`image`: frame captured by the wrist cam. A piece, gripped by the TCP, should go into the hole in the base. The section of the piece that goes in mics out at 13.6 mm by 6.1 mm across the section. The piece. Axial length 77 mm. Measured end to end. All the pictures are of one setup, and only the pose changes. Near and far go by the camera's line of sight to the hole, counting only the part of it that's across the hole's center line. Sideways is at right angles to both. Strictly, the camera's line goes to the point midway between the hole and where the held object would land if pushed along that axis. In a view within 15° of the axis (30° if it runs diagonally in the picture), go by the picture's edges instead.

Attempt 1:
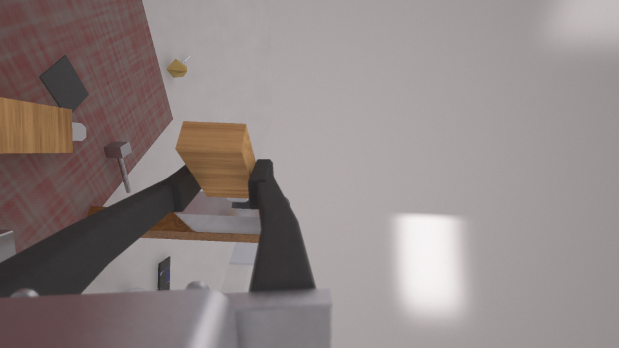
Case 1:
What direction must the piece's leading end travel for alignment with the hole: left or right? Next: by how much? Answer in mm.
0.0 mm
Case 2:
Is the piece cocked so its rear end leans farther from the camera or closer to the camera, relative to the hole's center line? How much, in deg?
0.3° farther
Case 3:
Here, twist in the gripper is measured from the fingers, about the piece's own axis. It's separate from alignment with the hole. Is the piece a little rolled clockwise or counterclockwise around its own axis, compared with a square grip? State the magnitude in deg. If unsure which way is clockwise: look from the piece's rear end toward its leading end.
5.1° clockwise

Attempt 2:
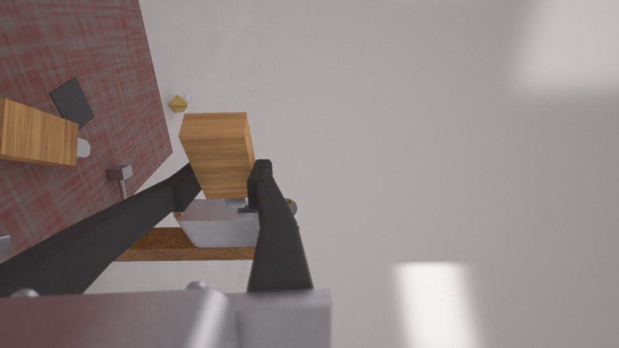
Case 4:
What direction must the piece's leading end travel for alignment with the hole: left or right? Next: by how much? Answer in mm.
5.3 mm right
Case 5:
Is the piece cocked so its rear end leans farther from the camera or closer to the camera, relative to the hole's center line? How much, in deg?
1.0° closer
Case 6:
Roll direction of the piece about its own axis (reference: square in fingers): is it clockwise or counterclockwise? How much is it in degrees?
0.0°

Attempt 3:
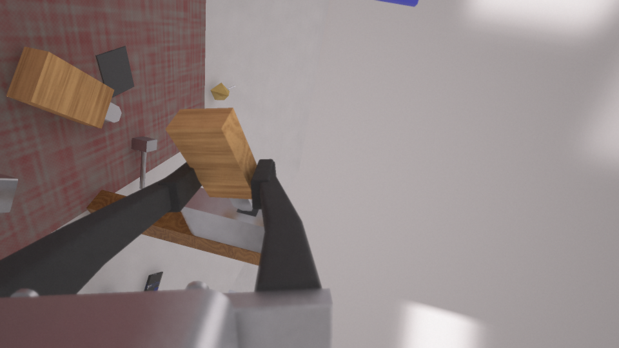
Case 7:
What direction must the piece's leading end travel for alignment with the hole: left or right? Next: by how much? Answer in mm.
0.0 mm
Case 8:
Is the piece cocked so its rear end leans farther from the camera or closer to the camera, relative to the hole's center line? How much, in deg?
6.9° farther
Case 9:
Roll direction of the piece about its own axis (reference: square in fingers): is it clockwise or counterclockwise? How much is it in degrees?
14.3° clockwise
